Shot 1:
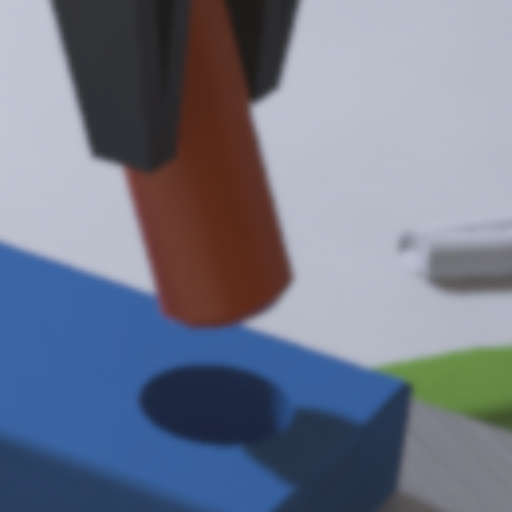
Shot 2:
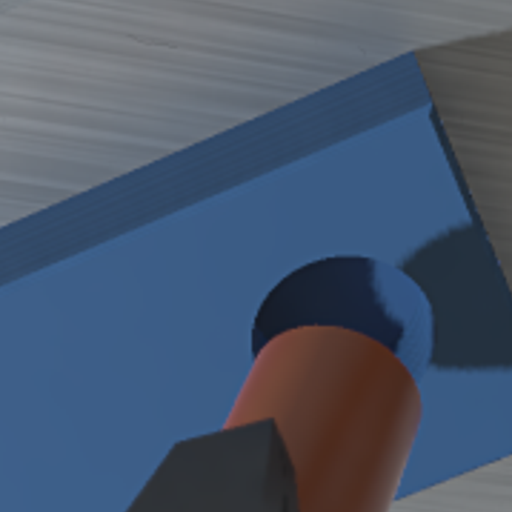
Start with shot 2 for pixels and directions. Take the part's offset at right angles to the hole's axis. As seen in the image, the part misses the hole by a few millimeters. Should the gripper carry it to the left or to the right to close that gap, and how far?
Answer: To the right, 0.9 mm

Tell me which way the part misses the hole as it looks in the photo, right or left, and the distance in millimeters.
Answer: Left, 0.9 millimeters

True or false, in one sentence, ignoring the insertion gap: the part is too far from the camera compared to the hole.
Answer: False, it is not too far from the camera.

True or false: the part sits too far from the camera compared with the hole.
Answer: False

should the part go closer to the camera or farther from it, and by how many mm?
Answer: farther from the camera, 1.7 mm

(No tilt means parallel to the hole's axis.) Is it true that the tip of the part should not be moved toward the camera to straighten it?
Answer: Yes

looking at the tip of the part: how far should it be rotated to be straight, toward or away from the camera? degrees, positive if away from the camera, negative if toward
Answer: +6°

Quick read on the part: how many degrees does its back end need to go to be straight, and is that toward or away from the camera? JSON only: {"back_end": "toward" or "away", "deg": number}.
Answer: {"back_end": "toward", "deg": 6}

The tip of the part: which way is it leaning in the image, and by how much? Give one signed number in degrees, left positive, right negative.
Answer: -21°
